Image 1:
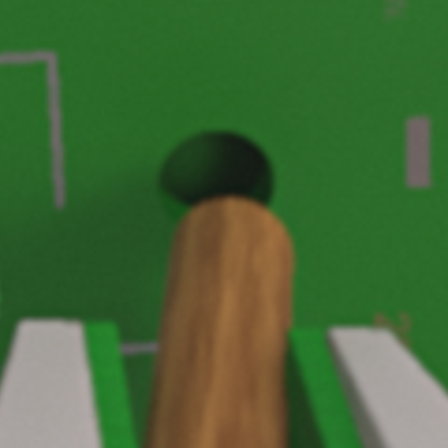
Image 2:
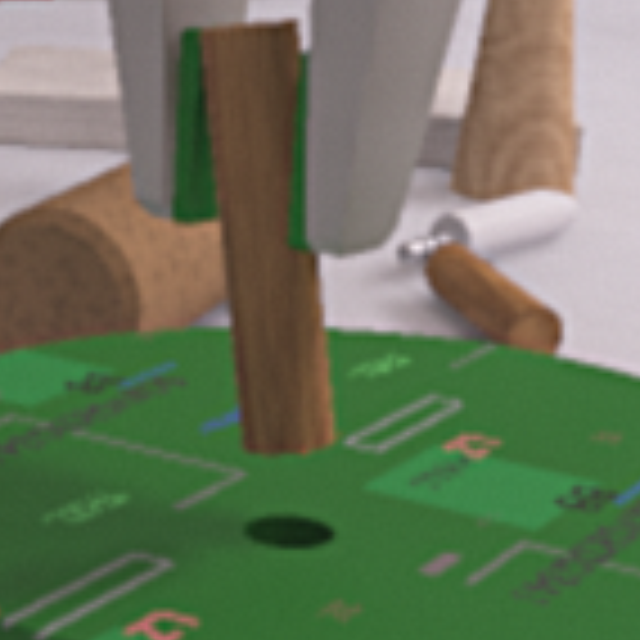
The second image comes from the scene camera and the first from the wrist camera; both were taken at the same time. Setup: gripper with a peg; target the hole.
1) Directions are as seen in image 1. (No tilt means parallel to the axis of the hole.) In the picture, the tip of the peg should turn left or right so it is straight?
left
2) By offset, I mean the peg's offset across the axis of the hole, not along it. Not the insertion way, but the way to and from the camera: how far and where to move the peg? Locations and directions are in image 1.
1.1 mm closer to the camera
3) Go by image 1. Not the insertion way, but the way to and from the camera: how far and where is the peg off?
1.1 mm too far from the camera
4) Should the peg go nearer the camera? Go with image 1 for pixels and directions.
Yes
